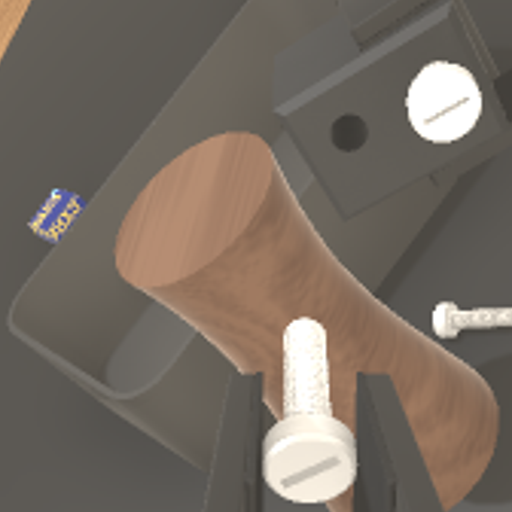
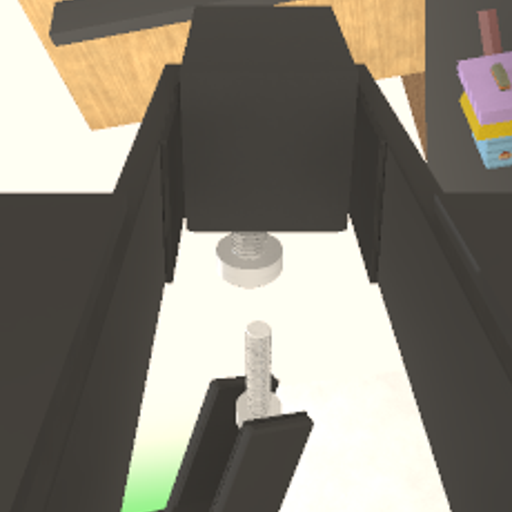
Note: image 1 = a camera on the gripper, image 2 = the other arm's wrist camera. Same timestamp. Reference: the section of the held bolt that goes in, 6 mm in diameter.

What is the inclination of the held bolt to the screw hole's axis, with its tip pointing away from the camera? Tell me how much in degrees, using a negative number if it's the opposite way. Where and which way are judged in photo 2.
0

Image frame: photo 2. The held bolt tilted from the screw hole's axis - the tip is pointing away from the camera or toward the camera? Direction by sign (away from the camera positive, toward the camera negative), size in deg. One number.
0

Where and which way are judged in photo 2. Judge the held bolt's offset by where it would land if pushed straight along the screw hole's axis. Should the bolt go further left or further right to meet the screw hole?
left

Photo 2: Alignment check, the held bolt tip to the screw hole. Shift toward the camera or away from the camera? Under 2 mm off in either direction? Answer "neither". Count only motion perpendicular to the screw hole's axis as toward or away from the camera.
toward

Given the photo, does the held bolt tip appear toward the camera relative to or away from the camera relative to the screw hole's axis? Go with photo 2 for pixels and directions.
away
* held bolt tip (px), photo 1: [304, 335]
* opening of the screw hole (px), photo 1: [349, 133]
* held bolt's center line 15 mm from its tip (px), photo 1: [307, 401]
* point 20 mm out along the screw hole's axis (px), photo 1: [355, 185]
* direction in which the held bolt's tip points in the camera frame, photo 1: [0.00, -0.67, 0.74]
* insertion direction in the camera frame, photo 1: [0.00, -0.67, 0.74]
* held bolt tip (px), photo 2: [258, 328]
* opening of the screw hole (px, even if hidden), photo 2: [249, 163]
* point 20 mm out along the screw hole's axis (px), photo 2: [248, 251]
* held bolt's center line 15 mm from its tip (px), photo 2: [258, 377]
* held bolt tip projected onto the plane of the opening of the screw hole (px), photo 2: [260, 136]
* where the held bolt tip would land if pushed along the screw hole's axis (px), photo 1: [299, 177]
